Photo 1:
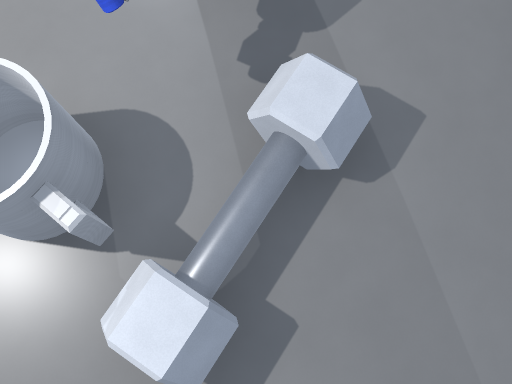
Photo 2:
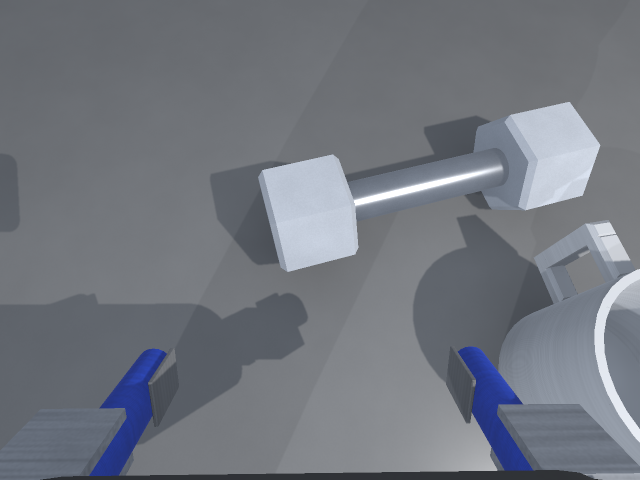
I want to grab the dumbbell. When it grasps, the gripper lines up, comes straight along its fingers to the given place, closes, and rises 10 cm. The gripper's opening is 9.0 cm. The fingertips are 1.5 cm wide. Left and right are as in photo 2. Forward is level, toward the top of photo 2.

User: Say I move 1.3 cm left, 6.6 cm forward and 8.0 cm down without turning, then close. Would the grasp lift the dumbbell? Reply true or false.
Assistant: false
